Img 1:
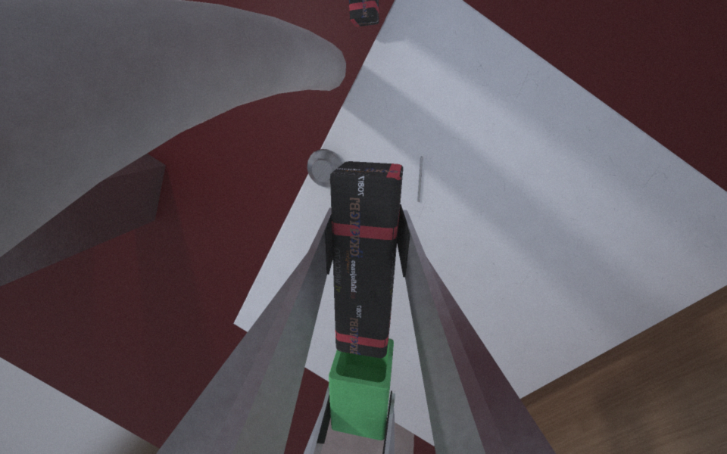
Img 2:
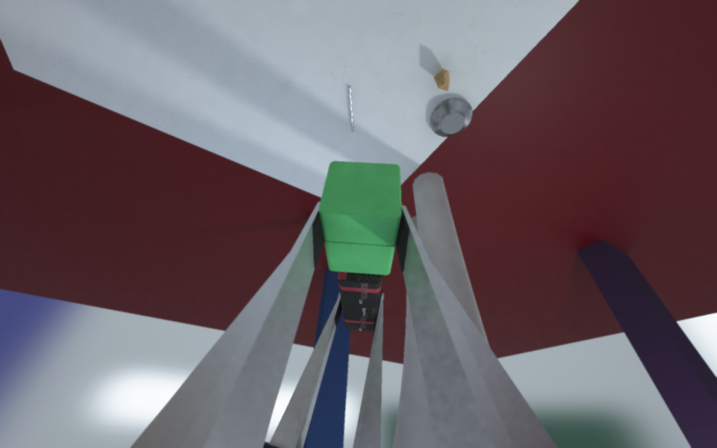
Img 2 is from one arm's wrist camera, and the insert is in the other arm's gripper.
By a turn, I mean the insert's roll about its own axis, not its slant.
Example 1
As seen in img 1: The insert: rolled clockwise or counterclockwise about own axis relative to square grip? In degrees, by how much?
clockwise, 8°

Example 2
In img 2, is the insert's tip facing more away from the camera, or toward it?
toward
